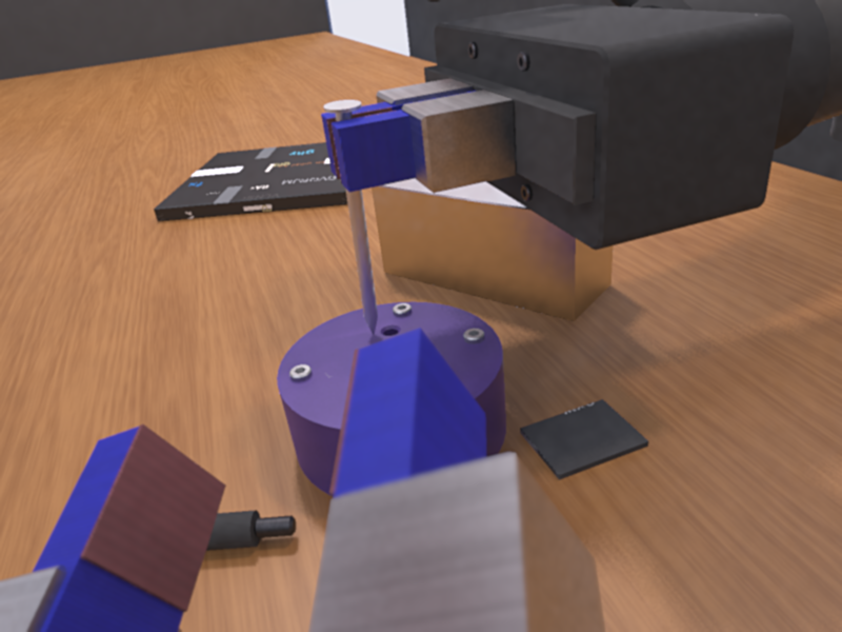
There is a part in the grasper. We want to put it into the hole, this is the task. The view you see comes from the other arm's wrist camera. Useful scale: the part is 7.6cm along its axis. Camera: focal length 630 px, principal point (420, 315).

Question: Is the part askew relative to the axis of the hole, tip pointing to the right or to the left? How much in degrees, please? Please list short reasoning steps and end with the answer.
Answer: Tip at (373, 334)
50 mm back along its center line: (354, 195)
If it were straight, that would be at (349, 193)
The difference has a component of 4.8 px to the right
At about 3.34 px/mm, that's 4.8 / 3.34 = 1.4 mm
Its tail end leans asin(1.4 / 50) = 2° that way, so its tip points to the left
=> left, 2 degrees

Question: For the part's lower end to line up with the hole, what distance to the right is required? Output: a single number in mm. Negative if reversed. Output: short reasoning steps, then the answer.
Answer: Tip at (373, 334), hole at (390, 330)
Gap along the axis ≈ 0.2 mm
Pushed straight in, it lands at (373, 334)
Its miss has a component of 17.5 px to the left
Scale that way ≈ 2.93 px/mm
Offset = 17.5 / 2.93 = 6.0 mm
=> 6.0

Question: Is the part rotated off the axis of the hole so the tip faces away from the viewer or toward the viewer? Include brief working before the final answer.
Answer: Tip at (373, 334)
50 mm back along its center line: (354, 195)
If it were straight, that would be at (349, 193)
The difference has a component of 2.1 px toward the viewer
At about 1.05 px/mm, that's 2.1 / 1.05 = 2.0 mm
Its tail end leans asin(2.0 / 50) = 2° that way, so its tip points away from the viewer
=> away

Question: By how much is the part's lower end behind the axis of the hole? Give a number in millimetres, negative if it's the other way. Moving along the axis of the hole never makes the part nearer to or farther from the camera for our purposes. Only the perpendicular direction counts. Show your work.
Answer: Tip at (373, 334), hole at (390, 330)
Gap along the axis ≈ 0.2 mm
Pushed straight in, it lands at (373, 334)
Its miss has a component of 1.2 px toward the viewer
Scale that way ≈ 1.49 px/mm
Offset = 1.2 / 1.49 = 0.8 mm
=> -0.8
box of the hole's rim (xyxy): [382, 326, 398, 334]
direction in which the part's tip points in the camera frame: [0.07, 0.85, 0.53]
